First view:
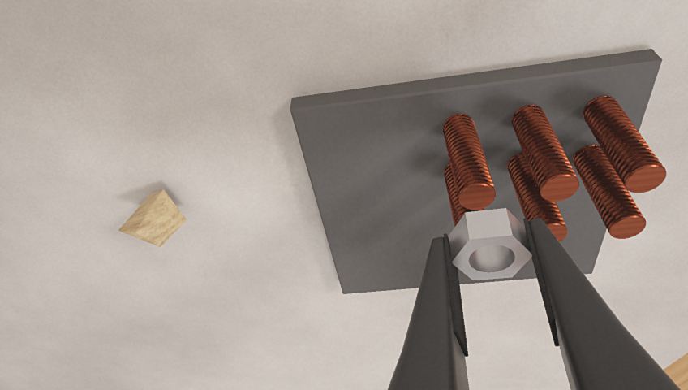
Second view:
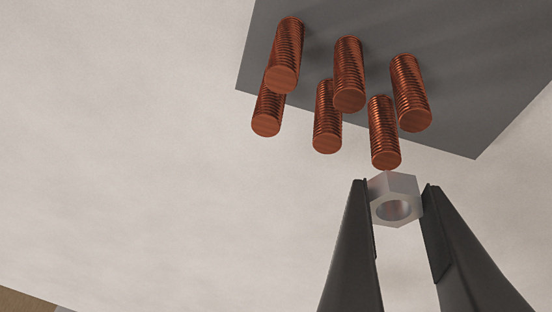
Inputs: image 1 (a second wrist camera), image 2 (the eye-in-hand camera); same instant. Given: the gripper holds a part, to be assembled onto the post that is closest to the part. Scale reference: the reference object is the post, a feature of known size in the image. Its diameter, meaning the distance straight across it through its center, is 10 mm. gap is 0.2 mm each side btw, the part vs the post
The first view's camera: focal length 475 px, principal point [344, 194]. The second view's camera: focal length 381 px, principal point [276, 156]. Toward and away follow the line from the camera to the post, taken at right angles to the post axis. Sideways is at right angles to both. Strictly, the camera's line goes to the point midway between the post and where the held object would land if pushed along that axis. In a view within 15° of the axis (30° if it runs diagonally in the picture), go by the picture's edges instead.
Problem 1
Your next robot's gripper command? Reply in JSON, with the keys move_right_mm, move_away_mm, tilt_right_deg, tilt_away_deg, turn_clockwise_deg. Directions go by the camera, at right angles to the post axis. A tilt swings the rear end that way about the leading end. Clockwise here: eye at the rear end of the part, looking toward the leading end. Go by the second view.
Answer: {"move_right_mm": 0.0, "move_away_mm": 0.0, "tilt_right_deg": -3, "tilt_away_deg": -1, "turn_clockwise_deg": 0}
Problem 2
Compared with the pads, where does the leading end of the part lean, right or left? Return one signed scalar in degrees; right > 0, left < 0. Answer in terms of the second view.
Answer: 0
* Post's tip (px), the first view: [477, 197]
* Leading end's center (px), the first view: [486, 231]
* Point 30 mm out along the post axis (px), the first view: [503, 293]
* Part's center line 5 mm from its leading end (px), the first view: [489, 247]
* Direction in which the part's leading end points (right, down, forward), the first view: [0.07, -0.71, 0.70]
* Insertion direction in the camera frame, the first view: [0.01, -0.70, 0.72]
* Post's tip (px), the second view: [386, 161]
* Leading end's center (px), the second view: [389, 188]
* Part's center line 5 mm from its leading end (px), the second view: [392, 201]
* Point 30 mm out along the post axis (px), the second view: [395, 238]
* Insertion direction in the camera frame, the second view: [0.12, -0.70, 0.70]
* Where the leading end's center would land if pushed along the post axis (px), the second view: [386, 161]
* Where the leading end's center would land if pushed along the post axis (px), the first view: [477, 197]
